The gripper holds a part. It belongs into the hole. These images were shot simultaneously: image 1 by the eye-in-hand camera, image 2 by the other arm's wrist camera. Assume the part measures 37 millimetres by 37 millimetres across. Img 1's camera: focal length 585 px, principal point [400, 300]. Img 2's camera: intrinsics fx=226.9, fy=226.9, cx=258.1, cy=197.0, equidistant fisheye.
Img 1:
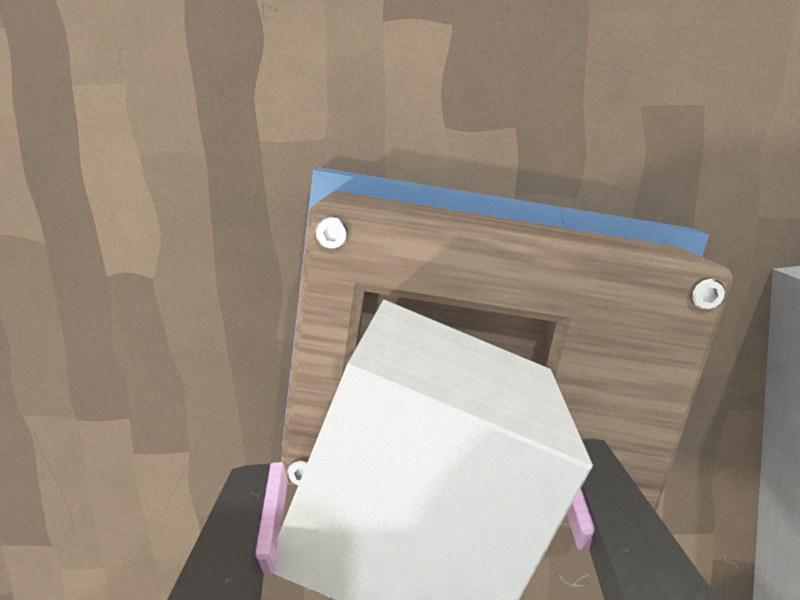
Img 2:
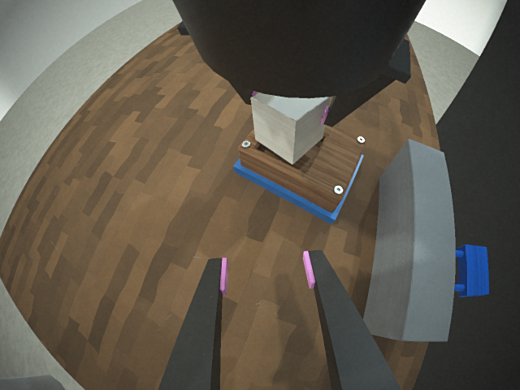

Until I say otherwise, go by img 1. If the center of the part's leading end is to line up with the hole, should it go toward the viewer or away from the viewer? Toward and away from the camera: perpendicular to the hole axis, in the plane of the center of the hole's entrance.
toward
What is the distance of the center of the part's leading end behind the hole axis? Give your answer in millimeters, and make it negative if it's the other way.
+1.2
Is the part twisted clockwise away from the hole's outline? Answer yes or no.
Yes
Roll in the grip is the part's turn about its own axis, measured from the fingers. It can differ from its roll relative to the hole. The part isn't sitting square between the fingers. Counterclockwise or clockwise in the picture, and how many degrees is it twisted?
Clockwise, 27°
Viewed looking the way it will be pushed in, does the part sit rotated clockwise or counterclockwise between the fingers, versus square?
clockwise
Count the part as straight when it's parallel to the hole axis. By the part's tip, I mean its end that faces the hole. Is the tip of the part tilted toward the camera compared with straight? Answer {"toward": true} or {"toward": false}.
{"toward": false}
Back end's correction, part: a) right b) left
a
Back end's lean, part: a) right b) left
b
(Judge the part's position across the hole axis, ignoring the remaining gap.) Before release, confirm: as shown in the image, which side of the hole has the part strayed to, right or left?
Left
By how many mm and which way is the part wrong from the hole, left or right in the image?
2.6 mm left
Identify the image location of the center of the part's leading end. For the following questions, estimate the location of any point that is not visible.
[432, 409]
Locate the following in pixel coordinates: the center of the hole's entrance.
[443, 398]
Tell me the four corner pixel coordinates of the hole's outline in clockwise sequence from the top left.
[363, 293], [559, 325], [517, 494], [337, 466]
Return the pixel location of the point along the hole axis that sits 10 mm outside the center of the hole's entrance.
[445, 420]
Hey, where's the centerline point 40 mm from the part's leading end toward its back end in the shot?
[419, 521]
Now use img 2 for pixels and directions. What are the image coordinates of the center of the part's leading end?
[289, 138]
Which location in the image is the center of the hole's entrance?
[292, 140]
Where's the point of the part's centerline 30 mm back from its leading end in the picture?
[290, 107]
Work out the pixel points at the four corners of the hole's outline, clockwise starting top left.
[282, 115], [326, 135], [305, 170], [256, 147]
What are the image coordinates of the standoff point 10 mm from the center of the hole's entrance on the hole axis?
[294, 131]
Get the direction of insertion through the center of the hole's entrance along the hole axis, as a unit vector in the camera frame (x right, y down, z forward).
[0.03, 0.44, 0.90]
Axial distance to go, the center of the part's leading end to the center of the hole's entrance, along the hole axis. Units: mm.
2.5 mm
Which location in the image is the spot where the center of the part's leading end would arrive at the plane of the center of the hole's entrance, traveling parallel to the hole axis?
[289, 140]
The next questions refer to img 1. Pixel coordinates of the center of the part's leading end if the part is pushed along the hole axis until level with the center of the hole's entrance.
[432, 404]
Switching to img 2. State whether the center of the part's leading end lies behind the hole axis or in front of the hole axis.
in front
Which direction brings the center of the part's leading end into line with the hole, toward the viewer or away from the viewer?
away
